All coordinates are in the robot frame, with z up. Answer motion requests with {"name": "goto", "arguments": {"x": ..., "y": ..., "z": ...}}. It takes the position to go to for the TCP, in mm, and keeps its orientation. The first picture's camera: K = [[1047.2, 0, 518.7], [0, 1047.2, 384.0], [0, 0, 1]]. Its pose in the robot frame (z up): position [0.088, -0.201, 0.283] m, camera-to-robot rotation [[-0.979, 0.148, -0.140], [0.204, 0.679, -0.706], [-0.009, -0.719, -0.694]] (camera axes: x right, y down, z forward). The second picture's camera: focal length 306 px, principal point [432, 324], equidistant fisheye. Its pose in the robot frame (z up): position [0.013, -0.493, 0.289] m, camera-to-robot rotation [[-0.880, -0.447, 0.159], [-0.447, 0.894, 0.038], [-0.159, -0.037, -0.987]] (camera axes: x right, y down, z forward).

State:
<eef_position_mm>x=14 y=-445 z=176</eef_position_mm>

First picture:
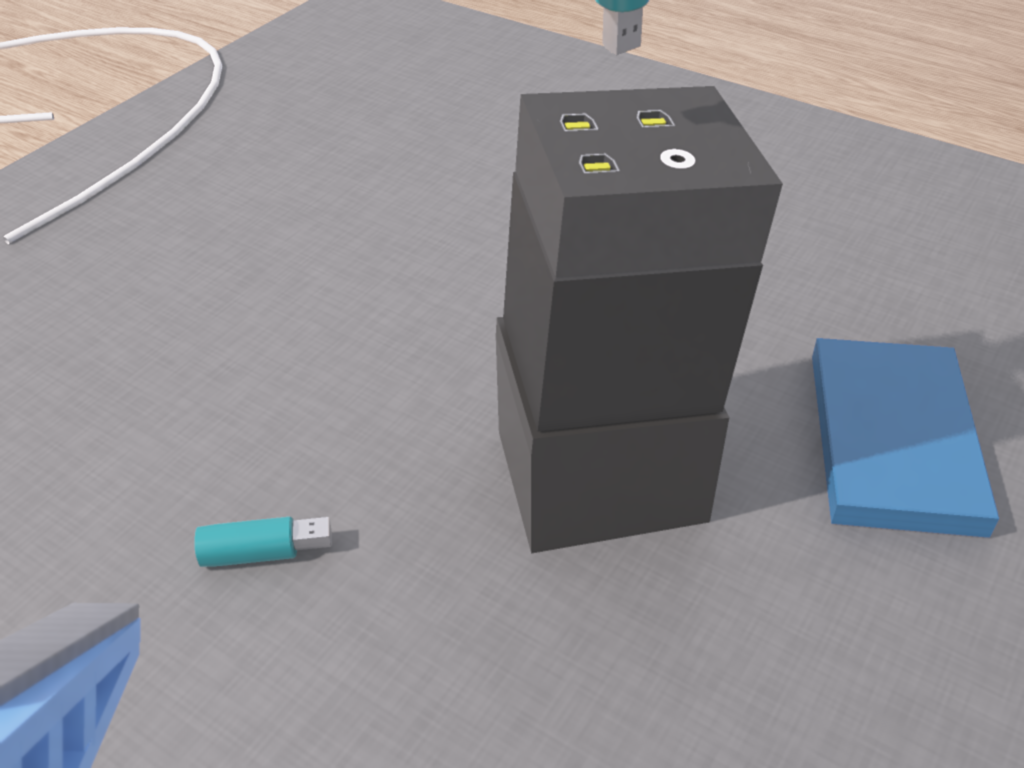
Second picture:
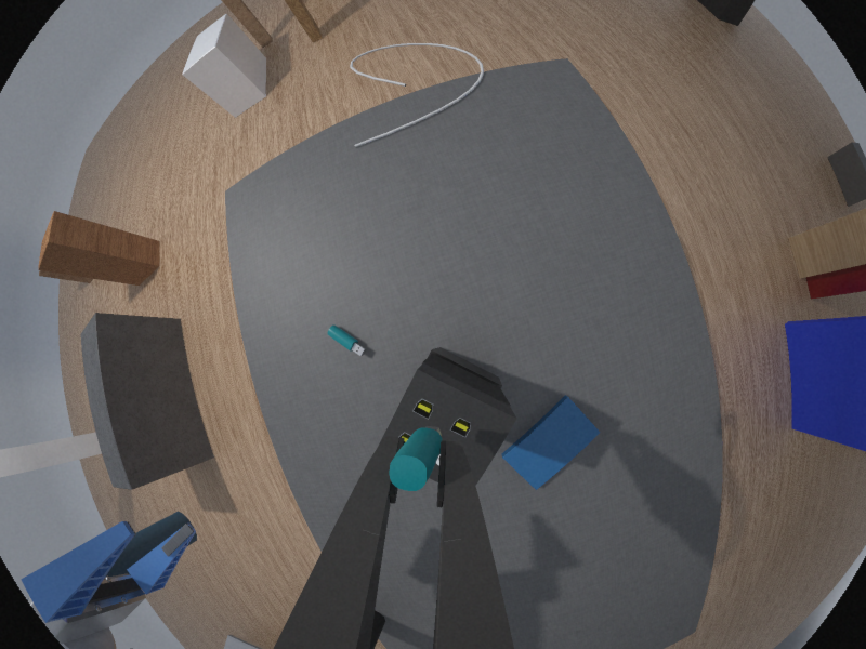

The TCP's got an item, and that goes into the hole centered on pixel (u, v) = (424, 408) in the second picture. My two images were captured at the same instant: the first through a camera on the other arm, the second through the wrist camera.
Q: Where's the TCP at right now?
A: x=14 y=-445 z=176
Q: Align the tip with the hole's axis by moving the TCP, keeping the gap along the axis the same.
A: {"name": "goto", "arguments": {"x": 22, "y": -447, "z": 177}}
